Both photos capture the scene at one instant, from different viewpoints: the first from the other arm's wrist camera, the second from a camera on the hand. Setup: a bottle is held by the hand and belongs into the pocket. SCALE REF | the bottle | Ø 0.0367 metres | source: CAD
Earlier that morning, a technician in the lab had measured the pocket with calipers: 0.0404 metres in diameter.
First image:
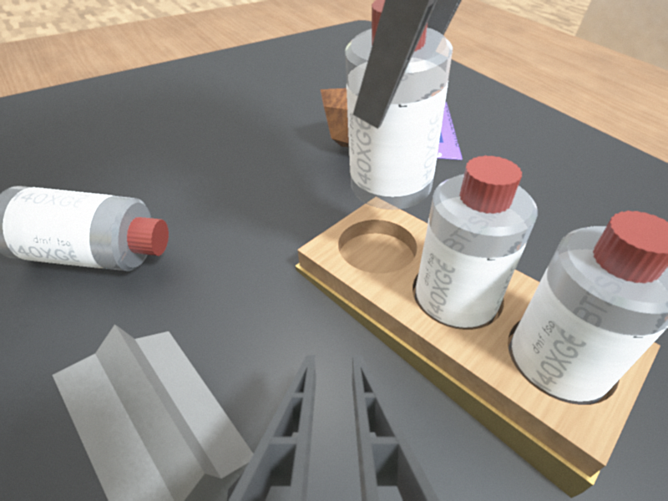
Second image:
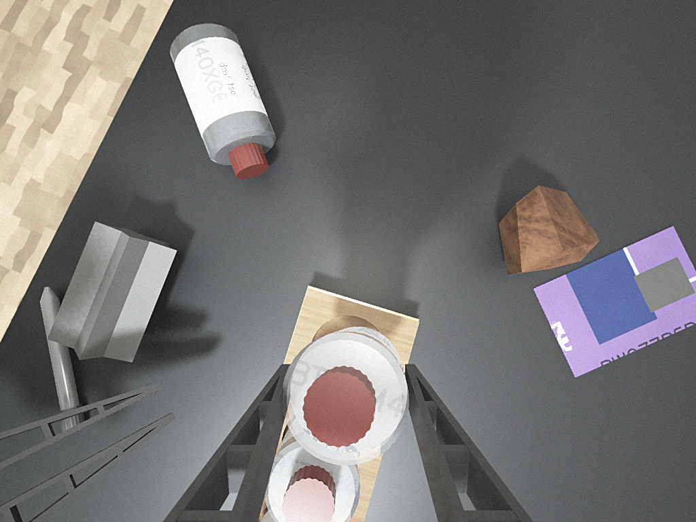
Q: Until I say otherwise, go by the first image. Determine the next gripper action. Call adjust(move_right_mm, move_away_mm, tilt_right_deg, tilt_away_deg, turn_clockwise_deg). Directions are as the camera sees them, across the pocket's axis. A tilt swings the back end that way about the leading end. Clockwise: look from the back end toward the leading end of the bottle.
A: adjust(-4.1, -3.8, 2, 5, 0)
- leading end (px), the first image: (390, 185)
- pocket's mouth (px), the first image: (377, 244)
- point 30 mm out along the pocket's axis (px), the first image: (380, 197)
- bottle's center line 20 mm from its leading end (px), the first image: (392, 148)
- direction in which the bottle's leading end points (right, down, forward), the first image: [0.07, 0.66, 0.75]
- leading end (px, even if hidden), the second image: (359, 368)
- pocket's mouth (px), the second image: (347, 354)
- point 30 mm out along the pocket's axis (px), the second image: (347, 361)
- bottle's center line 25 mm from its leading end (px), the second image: (354, 377)
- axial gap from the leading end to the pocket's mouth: 34 mm
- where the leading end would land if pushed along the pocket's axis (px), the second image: (357, 359)
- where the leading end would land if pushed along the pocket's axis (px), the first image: (385, 240)
